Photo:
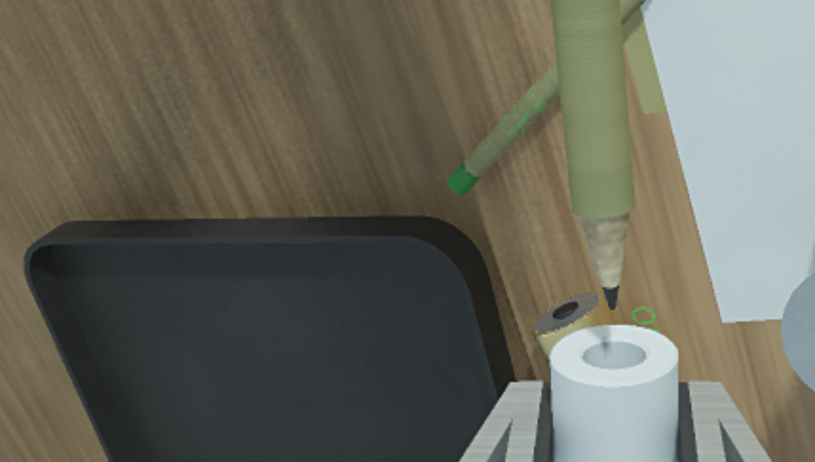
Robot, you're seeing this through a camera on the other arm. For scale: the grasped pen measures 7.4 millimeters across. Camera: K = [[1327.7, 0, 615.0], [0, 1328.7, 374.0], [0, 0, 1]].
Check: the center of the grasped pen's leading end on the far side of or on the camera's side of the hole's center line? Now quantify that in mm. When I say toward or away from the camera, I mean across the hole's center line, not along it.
2.0 mm to the camera's side
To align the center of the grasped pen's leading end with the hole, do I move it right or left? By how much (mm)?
0.1 mm right
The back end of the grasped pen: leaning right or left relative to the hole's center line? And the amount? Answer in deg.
4° left
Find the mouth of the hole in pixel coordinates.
[614, 352]
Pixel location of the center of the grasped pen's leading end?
[612, 308]
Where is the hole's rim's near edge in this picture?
[614, 367]
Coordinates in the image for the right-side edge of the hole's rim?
[646, 351]
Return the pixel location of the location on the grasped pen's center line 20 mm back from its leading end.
[598, 148]
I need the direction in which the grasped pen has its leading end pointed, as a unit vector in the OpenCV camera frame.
[0.08, 0.88, 0.47]
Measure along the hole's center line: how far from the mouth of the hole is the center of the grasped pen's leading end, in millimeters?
7.0 mm
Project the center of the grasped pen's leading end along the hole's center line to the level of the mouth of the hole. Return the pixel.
[613, 360]
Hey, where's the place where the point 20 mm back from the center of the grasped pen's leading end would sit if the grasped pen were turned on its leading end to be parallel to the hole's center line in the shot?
[609, 148]
